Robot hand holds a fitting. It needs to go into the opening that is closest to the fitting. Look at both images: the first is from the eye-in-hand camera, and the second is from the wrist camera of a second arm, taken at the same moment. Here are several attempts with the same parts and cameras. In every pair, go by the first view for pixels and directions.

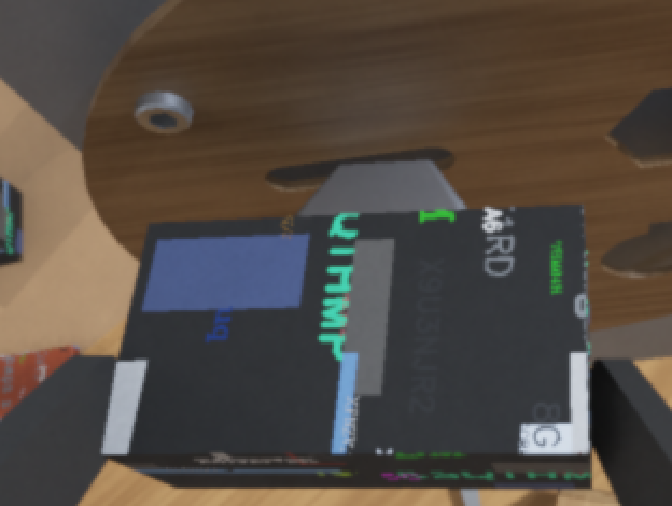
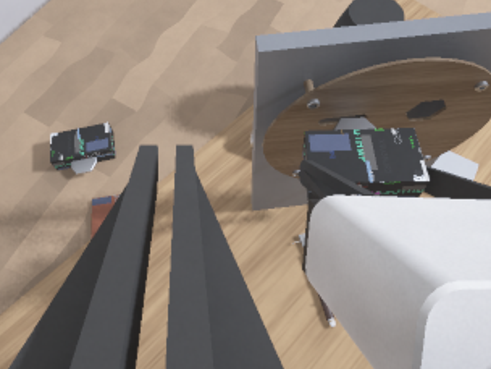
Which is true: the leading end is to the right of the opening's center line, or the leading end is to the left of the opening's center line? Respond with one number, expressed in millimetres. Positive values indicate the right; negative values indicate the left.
3.8
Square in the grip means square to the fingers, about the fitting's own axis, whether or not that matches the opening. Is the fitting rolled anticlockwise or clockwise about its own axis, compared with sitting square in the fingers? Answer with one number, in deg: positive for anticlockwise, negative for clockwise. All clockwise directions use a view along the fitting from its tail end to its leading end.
14
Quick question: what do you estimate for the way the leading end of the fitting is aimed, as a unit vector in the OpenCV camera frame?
[0.03, -0.91, 0.42]
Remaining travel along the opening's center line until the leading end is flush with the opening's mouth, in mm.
2.0 mm

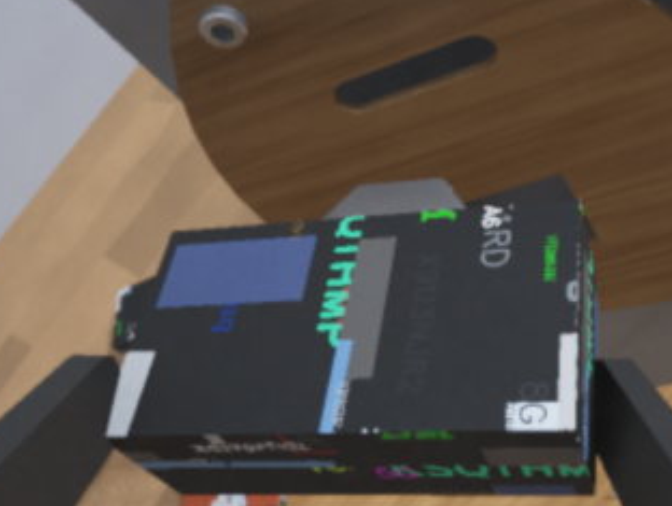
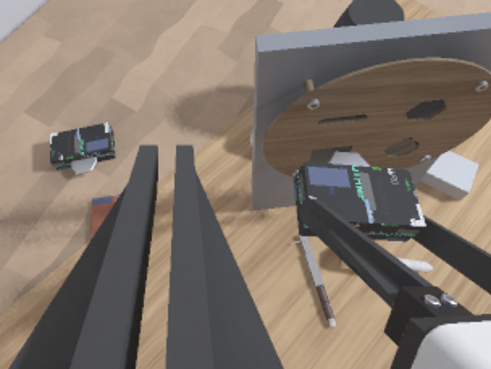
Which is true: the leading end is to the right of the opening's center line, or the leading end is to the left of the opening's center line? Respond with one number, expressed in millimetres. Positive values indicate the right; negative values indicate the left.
-1.9
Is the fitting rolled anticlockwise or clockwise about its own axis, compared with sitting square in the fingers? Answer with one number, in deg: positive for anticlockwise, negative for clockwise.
19
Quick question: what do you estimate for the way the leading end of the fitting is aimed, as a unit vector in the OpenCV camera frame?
[0.08, -0.83, 0.55]
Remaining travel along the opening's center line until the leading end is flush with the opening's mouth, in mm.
20.8 mm

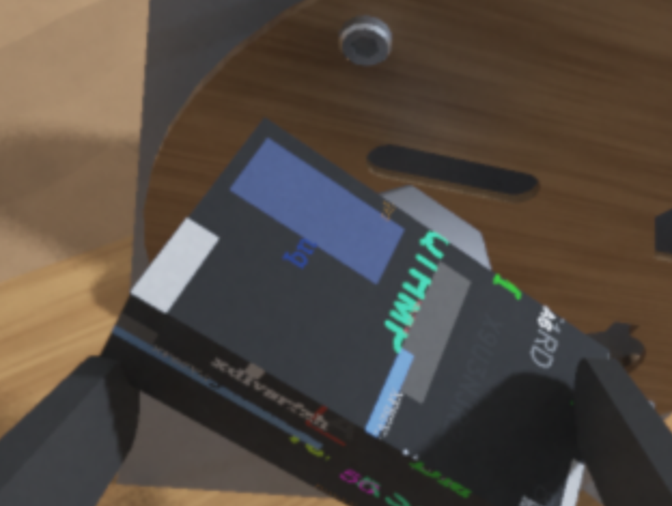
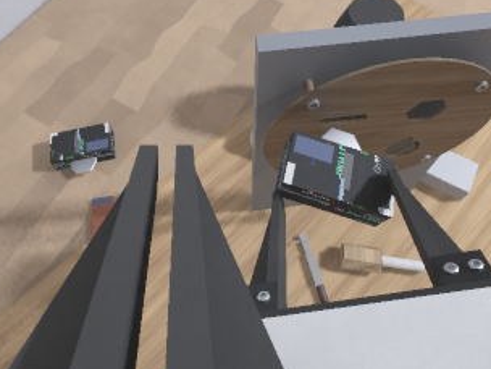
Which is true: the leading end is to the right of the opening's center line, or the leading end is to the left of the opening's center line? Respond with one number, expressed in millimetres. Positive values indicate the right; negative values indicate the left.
-2.3
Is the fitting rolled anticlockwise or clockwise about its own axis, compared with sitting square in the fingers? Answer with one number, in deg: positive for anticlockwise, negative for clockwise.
-28
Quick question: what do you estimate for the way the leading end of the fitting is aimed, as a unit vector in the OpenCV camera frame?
[0.27, -0.71, 0.65]
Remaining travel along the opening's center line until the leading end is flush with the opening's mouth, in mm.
7.1 mm

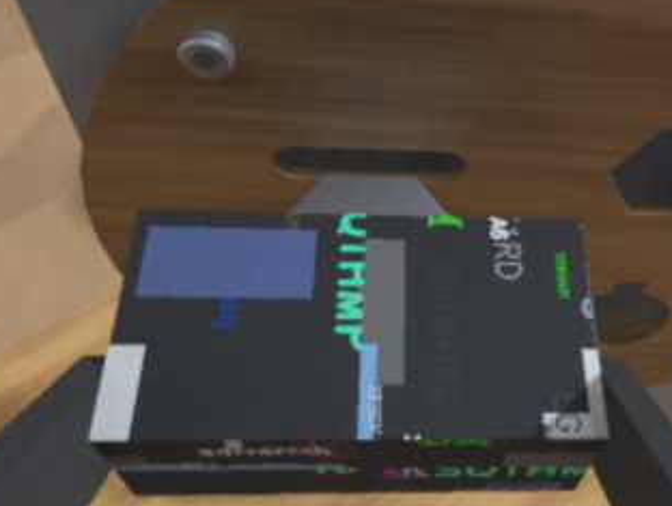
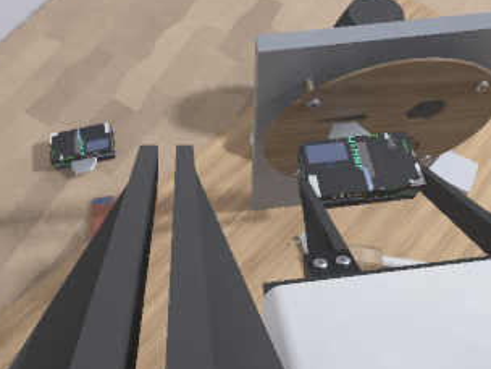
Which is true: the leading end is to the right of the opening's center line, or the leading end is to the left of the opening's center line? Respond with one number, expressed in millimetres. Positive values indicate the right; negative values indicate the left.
0.0
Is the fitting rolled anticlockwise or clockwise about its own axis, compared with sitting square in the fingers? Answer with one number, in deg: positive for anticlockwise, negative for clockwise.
0
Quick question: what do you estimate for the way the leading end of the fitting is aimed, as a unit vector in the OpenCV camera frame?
[-0.05, -0.85, 0.52]
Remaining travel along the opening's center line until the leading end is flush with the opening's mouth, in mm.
2.9 mm
